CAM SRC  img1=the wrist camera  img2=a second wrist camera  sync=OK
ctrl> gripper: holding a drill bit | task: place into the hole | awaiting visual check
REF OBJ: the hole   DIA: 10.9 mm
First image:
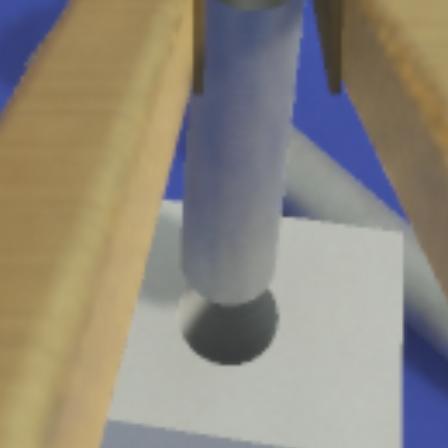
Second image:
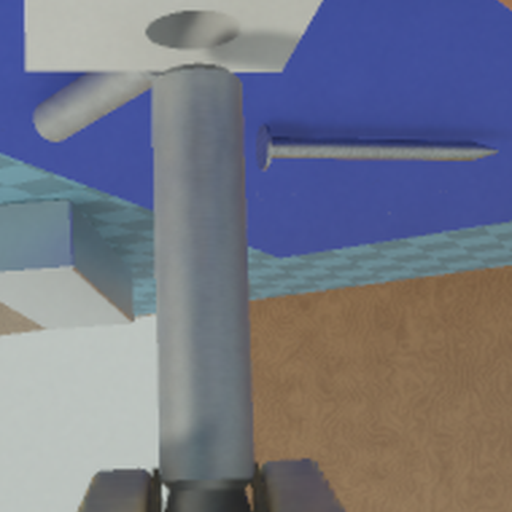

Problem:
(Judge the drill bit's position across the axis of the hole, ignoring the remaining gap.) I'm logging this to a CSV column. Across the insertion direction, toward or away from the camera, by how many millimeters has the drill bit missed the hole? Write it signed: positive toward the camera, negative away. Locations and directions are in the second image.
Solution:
-3
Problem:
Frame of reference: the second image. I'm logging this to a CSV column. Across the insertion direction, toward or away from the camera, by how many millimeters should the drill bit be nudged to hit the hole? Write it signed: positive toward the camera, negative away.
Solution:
3
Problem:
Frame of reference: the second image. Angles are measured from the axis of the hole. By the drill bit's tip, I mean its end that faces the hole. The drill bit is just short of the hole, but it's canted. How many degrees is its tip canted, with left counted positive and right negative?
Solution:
-2°
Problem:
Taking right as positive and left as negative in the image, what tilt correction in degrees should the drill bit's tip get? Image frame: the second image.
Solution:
-2°
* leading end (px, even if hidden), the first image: (227, 264)
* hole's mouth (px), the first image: (228, 314)
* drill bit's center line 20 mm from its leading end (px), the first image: (237, 146)
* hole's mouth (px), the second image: (193, 30)
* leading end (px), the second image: (196, 76)
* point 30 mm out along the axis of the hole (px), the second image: (208, 290)
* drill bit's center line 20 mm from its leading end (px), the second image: (201, 246)
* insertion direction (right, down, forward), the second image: [-0.06, -0.99, 0.15]
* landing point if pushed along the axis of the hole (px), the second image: (194, 41)
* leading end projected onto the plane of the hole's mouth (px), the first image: (226, 287)
